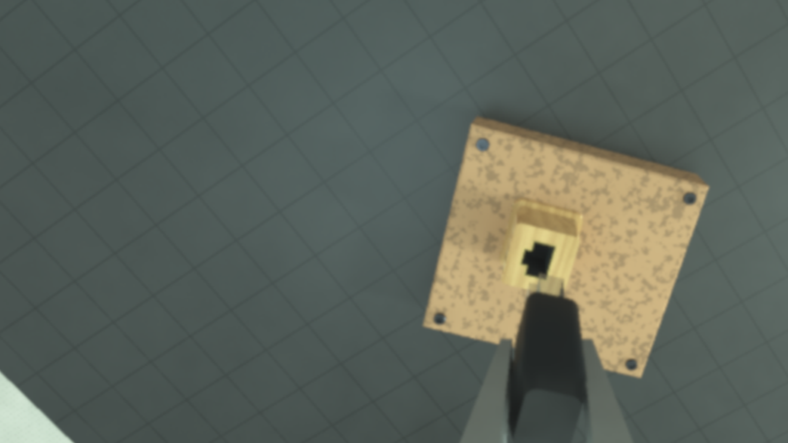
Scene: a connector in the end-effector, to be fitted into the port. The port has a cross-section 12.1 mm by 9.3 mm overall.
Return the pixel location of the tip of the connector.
[546, 294]

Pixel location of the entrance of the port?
[540, 260]

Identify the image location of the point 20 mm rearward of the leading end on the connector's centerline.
[546, 335]

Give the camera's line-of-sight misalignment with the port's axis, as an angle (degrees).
26

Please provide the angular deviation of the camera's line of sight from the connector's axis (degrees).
29

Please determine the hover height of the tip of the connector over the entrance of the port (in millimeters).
21.9

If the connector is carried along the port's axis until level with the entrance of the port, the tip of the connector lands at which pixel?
[546, 259]

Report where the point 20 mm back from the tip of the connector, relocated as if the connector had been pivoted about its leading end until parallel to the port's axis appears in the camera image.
[546, 336]

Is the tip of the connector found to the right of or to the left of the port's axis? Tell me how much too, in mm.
2.1 mm right

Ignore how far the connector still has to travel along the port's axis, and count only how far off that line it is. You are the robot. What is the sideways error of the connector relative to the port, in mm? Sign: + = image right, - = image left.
+2.1 mm

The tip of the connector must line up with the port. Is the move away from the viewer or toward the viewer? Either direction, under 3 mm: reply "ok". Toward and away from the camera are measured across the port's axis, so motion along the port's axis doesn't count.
ok
